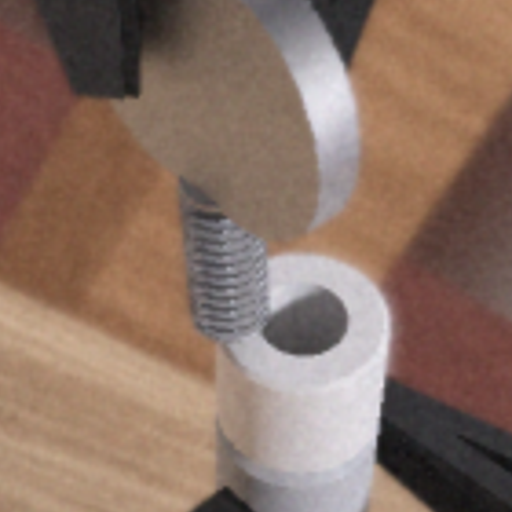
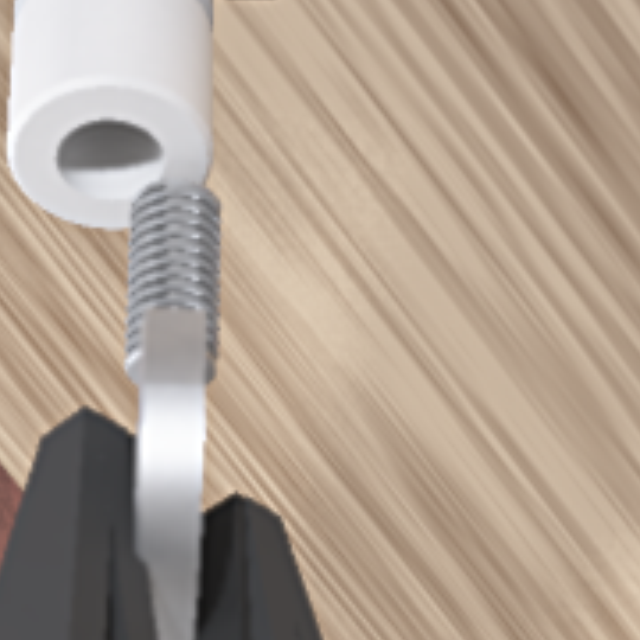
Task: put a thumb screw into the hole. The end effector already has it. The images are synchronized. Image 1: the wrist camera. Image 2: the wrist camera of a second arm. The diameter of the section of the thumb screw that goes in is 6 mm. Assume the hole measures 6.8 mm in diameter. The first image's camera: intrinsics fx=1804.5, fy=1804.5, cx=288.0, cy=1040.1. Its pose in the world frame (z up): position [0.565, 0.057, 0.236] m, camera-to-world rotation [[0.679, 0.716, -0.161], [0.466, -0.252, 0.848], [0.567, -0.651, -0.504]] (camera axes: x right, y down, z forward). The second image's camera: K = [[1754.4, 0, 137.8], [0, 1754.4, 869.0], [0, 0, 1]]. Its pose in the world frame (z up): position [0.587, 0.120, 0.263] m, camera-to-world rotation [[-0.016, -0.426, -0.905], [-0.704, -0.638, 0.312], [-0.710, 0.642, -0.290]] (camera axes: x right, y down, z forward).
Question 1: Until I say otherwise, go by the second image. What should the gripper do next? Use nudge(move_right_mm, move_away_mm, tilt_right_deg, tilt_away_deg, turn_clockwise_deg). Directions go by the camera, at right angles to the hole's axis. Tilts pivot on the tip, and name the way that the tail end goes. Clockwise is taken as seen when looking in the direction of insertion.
nudge(-4.2, -3.3, 1, -6, 0)
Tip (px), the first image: [230, 316]
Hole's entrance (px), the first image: [302, 319]
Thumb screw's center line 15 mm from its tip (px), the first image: [216, 136]
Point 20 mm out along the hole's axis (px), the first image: [315, 91]
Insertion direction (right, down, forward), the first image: [-0.03, 0.34, 0.94]
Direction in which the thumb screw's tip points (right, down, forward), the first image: [0.03, 0.42, 0.91]
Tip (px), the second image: [175, 205]
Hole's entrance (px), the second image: [110, 160]
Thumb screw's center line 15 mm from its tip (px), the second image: [170, 416]
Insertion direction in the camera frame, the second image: [0.02, -0.93, 0.36]
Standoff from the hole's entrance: 0.4 mm
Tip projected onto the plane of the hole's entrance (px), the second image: [175, 200]
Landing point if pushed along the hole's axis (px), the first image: [230, 320]
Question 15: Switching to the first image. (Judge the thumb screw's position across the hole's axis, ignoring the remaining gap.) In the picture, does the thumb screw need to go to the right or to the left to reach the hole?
It needs to go to the right.
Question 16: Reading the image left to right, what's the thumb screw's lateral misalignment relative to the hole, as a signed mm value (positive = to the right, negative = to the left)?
-5.3 mm
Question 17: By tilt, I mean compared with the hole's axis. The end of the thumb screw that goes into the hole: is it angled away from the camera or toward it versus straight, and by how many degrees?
Toward the camera, 5°
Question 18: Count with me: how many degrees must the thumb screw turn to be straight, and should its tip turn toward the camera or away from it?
5 degrees, away from the camera.
